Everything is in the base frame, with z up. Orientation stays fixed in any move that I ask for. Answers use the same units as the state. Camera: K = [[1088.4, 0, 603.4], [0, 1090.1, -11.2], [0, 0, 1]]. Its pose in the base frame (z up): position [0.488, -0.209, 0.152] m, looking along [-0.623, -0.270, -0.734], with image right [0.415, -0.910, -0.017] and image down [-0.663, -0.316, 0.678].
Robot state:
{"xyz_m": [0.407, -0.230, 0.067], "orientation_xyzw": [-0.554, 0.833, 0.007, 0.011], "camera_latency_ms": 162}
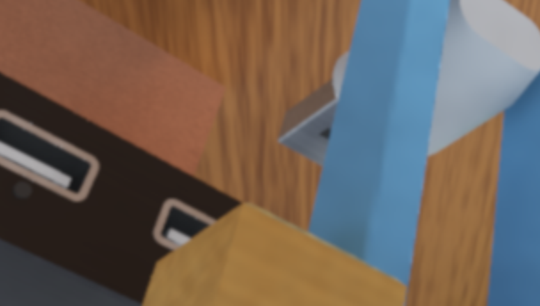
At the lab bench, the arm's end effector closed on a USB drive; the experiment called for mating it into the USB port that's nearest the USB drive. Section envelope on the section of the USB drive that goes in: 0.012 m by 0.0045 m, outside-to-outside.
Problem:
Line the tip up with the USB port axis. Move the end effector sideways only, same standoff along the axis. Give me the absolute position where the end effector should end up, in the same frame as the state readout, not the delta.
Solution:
[0.406, -0.232, 0.066]
